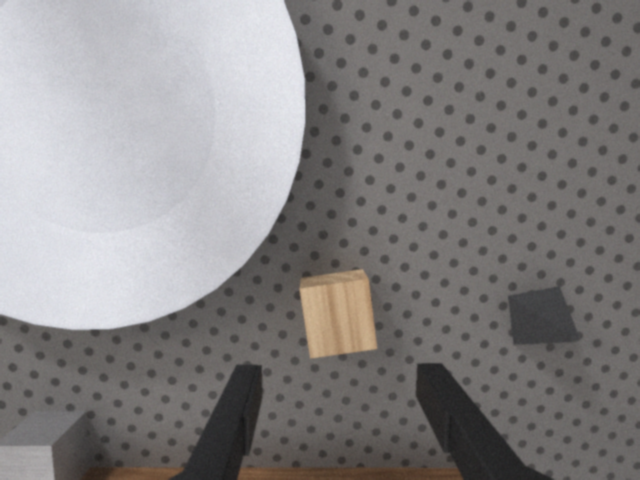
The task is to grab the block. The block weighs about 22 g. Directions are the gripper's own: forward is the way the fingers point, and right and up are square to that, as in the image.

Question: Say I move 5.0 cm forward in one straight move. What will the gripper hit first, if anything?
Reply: Nothing
